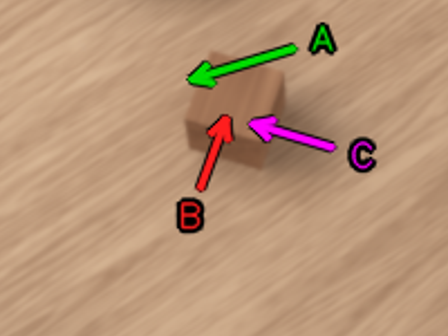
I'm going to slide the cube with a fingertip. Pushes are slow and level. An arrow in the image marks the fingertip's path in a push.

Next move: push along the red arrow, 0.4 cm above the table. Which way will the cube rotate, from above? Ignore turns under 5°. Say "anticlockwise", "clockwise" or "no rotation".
clockwise

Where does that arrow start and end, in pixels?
From [200, 187] to [225, 119]
